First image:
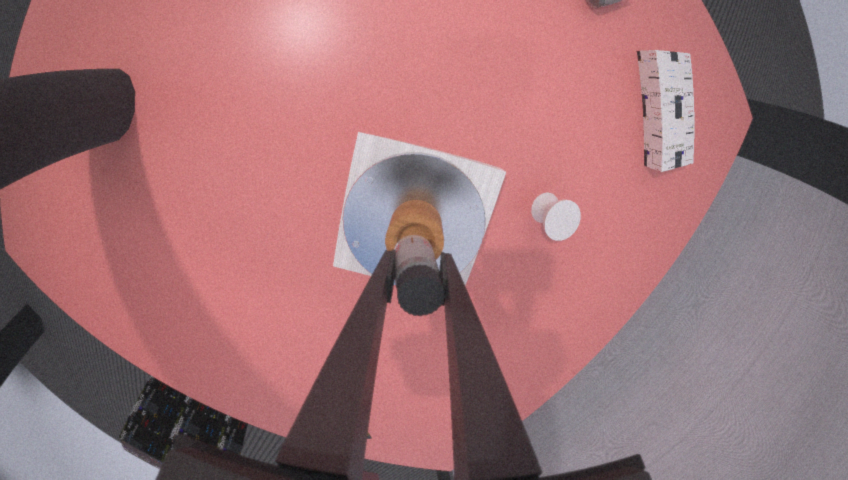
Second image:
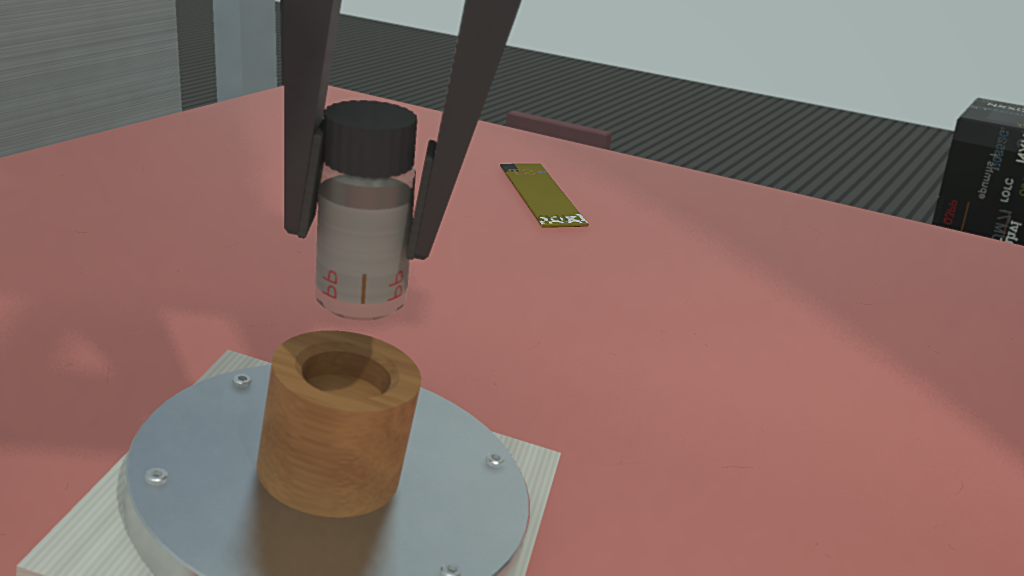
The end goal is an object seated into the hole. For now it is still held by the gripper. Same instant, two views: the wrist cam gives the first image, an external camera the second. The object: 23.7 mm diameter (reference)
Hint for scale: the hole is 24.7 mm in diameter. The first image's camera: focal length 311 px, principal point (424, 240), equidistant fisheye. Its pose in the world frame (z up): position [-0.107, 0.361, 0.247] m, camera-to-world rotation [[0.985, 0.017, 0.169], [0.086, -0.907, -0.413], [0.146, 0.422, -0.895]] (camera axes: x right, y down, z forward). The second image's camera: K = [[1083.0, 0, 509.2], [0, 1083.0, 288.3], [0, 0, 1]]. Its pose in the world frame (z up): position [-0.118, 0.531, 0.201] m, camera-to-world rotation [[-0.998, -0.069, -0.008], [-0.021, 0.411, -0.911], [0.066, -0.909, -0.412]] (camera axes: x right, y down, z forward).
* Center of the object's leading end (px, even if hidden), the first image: (413, 251)
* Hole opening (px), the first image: (414, 242)
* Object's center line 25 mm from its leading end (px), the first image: (416, 270)
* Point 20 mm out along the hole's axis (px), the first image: (413, 254)
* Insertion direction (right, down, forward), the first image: [0.01, -0.39, 0.92]
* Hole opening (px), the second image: (347, 368)
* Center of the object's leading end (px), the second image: (360, 302)
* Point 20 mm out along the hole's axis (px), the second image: (359, 305)
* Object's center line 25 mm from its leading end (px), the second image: (365, 214)
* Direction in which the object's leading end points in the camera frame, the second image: [-0.11, 0.89, 0.45]
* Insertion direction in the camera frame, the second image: [-0.22, 0.87, 0.43]
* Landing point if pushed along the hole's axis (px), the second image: (347, 375)
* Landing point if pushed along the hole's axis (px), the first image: (414, 237)
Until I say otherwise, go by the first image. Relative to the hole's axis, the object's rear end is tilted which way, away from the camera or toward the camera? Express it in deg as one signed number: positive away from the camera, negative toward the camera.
-1
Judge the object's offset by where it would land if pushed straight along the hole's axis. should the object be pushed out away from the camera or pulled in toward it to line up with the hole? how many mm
pushed out away from the camera, 3.5 mm
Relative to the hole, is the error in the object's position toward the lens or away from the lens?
Toward the lens
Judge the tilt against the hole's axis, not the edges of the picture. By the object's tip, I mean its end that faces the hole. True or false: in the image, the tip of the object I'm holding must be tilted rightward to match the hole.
True
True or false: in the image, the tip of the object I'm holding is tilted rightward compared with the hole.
False
